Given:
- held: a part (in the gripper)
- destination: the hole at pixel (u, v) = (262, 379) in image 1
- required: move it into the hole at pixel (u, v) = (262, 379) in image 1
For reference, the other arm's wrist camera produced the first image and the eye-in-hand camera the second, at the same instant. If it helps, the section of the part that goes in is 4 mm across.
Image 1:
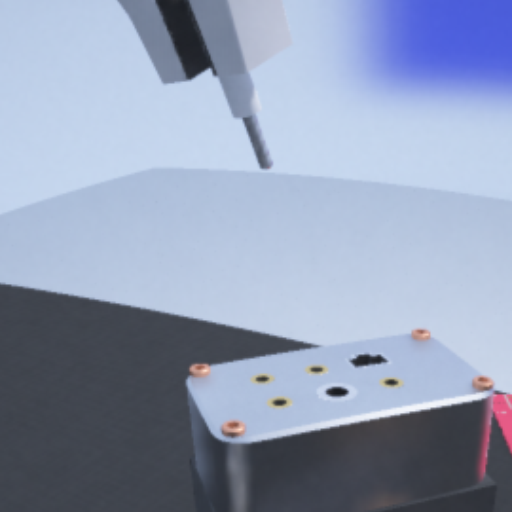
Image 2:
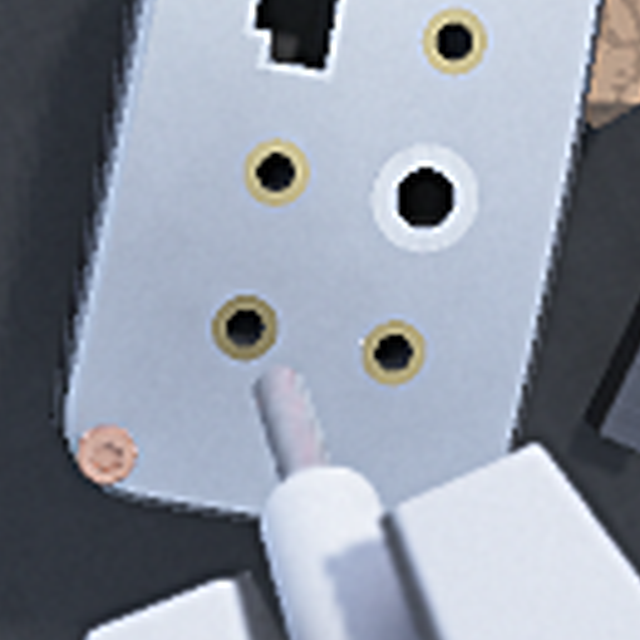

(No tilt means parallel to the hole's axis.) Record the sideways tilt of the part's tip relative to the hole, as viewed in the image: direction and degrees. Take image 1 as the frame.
Right, 15°
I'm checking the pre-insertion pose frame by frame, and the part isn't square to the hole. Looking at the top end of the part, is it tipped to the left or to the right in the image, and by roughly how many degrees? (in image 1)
To the left, about 15°
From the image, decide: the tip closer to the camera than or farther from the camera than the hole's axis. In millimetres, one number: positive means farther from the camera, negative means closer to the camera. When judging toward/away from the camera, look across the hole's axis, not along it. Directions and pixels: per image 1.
5.9
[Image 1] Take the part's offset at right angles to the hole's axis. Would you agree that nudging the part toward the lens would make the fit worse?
No
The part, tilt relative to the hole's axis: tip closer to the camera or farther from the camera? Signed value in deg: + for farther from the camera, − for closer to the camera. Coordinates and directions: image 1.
13
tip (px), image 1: [267, 167]
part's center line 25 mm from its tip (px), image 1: [239, 90]
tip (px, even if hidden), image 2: [277, 384]
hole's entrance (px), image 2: [245, 328]
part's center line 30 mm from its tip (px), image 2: [353, 621]
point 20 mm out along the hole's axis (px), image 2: [261, 362]
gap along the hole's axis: 65.0 mm
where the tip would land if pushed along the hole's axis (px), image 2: [220, 265]
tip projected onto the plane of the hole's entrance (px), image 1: [278, 370]
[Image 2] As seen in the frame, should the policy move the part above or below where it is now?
Below
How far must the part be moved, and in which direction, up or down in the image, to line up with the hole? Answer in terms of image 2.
7.2 mm down
